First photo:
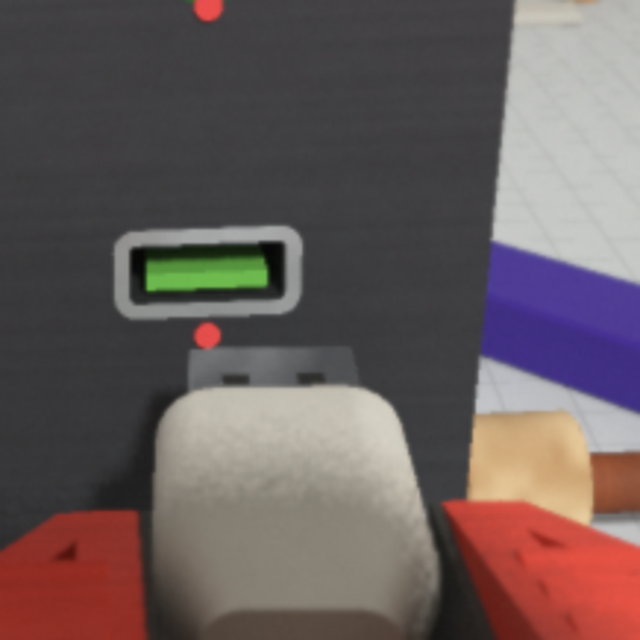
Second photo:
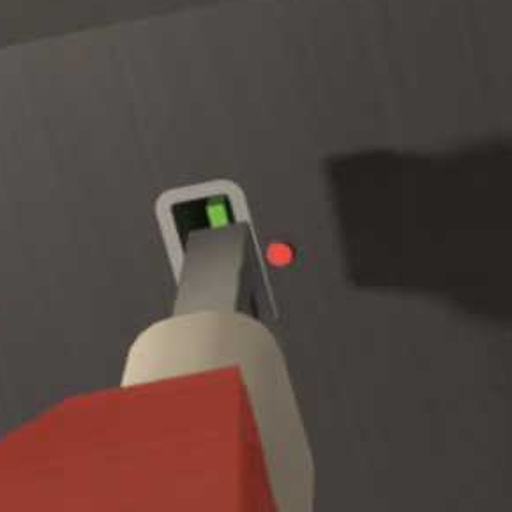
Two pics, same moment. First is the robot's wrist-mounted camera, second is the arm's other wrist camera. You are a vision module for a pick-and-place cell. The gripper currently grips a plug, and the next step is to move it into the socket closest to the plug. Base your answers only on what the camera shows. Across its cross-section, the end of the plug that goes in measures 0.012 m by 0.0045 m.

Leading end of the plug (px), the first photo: [268, 374]
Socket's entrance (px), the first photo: [207, 273]
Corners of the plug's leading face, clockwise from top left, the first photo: [188, 347], [351, 345], [348, 400], [188, 401]
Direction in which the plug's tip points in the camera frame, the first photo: [0.08, -0.50, 0.86]
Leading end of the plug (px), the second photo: [239, 293]
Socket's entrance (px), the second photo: [217, 264]
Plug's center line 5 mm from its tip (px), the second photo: [232, 339]
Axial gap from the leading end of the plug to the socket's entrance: 11.0 mm
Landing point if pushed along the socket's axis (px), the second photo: [253, 213]
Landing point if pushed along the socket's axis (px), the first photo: [255, 318]
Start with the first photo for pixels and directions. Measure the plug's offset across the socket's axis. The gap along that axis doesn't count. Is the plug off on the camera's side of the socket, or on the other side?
the other side
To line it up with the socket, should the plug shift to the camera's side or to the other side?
the camera's side
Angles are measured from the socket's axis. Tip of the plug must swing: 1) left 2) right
1
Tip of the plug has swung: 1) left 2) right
2
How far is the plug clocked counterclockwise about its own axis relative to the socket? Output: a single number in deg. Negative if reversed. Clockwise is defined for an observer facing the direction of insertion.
0
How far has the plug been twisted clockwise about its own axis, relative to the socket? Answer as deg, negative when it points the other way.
0
